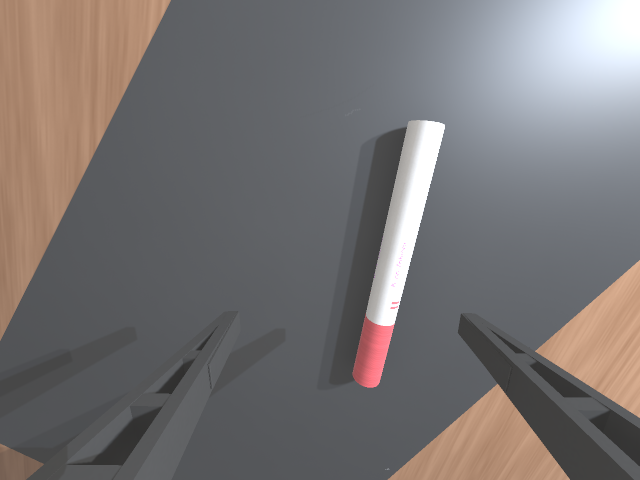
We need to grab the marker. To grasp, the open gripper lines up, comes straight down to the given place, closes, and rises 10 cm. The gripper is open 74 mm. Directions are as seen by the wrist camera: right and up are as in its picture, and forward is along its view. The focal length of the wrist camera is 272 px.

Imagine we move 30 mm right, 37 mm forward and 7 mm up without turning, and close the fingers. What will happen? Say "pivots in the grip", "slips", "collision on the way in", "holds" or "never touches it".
never touches it
